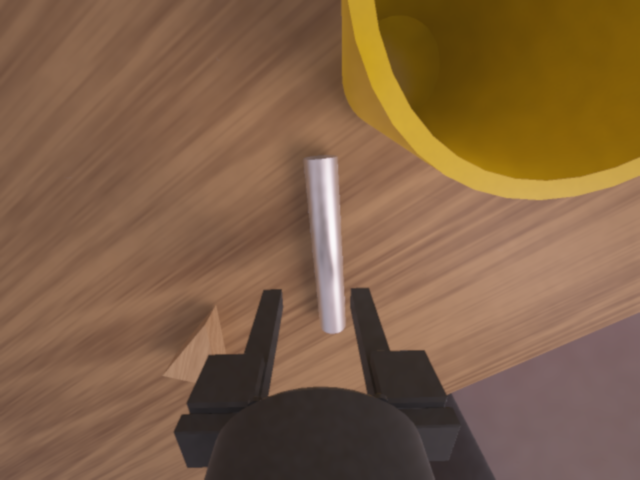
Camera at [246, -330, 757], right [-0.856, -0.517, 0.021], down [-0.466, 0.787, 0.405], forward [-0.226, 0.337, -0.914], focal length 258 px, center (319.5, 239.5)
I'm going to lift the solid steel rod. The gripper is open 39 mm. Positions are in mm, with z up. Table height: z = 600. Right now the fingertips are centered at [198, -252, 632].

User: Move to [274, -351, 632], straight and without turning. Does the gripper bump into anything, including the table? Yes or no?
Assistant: Yes

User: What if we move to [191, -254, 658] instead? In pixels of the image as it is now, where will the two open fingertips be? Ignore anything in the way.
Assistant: [291, 331] and [369, 330]
